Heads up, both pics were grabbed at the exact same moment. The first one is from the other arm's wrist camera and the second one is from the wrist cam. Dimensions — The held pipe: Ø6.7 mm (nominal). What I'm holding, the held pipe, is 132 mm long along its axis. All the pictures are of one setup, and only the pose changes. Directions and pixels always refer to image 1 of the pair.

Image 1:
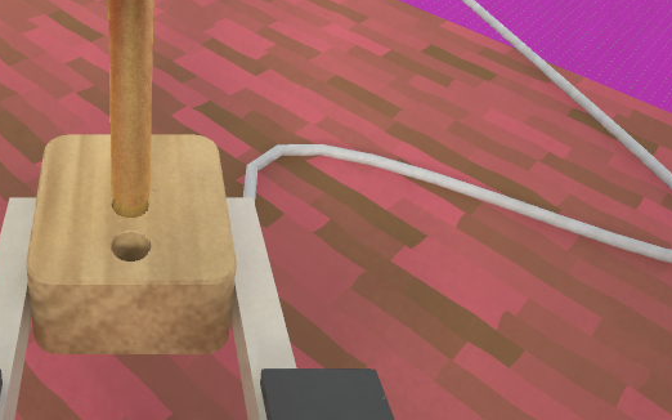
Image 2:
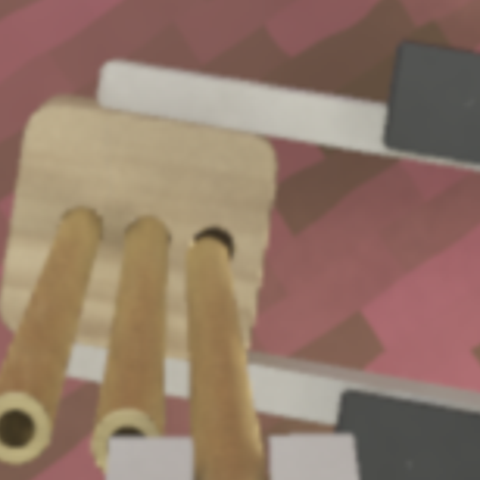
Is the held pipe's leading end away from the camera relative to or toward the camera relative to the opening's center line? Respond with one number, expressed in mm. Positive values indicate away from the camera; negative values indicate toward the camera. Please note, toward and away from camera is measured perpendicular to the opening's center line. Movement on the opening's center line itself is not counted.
1.2
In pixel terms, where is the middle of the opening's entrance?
[130, 245]
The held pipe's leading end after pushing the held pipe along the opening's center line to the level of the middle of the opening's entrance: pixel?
[130, 240]

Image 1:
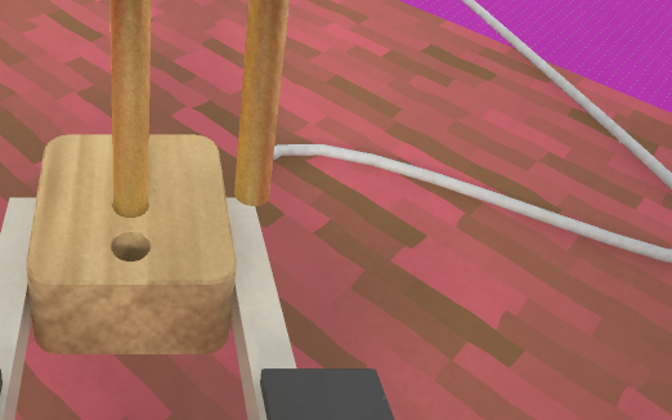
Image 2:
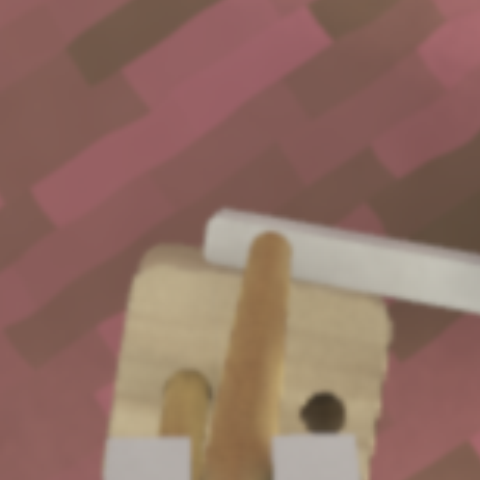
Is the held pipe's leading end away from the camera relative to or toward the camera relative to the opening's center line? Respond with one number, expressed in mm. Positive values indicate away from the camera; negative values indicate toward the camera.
14.7
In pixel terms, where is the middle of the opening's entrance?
[130, 245]
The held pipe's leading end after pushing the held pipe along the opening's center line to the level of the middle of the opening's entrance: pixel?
[251, 198]

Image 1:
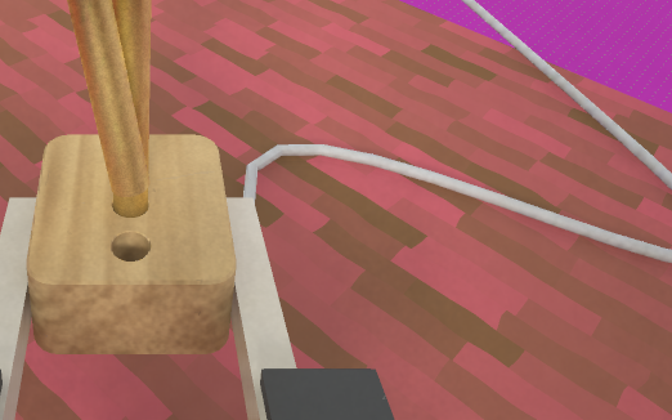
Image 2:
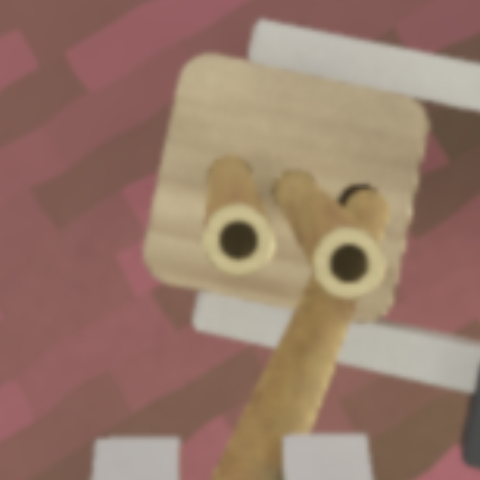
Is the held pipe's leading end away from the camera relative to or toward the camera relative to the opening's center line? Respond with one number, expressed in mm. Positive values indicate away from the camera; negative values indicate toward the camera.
0.0
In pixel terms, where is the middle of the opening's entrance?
[130, 245]
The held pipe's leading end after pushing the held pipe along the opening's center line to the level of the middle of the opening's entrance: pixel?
[130, 245]

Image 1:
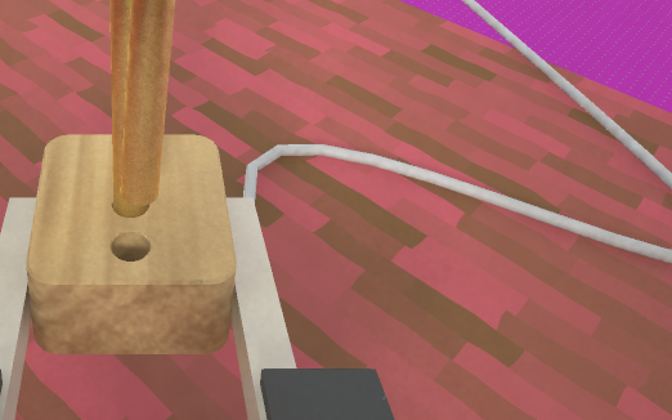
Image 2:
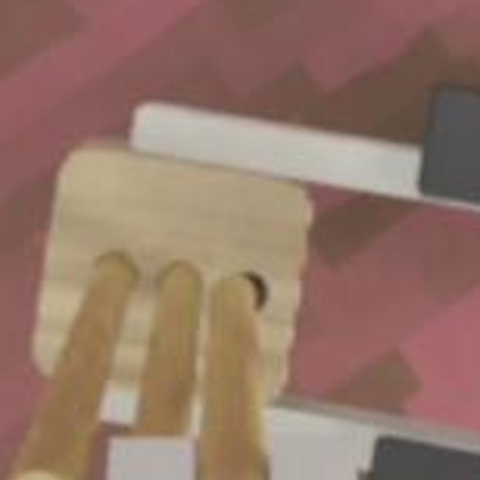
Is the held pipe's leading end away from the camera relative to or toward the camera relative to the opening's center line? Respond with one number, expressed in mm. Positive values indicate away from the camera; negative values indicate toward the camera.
2.5
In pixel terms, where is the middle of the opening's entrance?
[130, 245]
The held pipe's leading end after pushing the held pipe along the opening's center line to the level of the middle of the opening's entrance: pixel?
[139, 235]

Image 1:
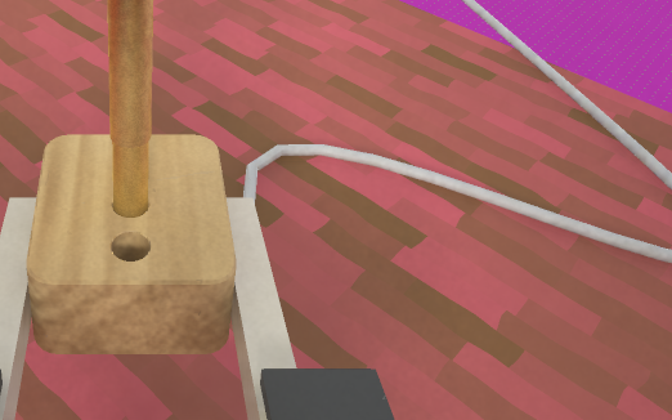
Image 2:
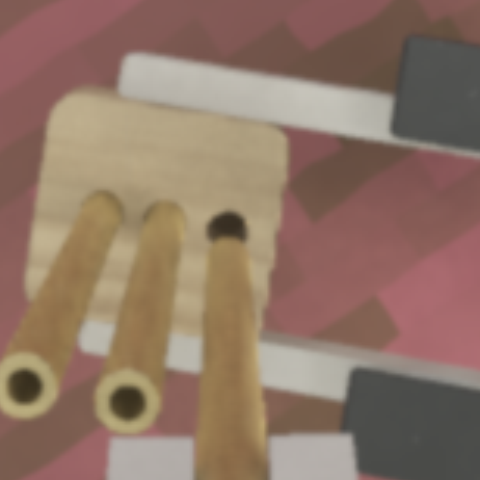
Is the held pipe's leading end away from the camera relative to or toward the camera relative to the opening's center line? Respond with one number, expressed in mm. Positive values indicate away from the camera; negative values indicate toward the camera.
0.0
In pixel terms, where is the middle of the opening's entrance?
[130, 245]
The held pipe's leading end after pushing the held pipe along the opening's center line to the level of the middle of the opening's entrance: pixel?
[130, 245]
